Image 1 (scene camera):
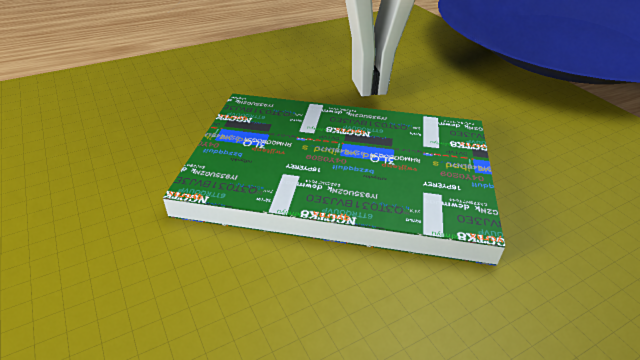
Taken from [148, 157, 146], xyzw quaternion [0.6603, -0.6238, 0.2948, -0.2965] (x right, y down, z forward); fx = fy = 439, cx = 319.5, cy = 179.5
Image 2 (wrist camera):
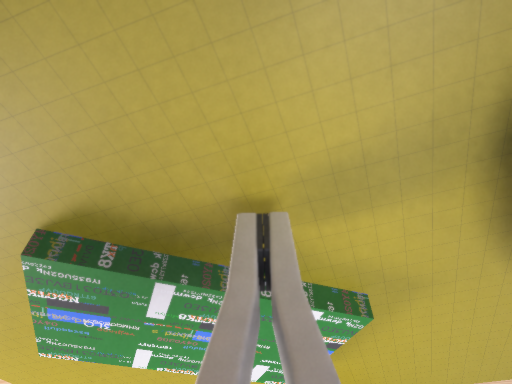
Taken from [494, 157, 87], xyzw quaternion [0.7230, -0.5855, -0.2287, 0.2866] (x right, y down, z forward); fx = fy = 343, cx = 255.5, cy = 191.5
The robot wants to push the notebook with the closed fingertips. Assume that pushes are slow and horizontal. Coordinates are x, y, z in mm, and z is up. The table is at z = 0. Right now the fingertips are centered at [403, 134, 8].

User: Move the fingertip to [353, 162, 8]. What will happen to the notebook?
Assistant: It slides, and turns counterclockwise by about 15° (seen from above).

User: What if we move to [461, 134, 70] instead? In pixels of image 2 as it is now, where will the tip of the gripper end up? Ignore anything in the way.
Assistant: [394, 338]

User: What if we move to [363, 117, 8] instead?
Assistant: [282, 298]
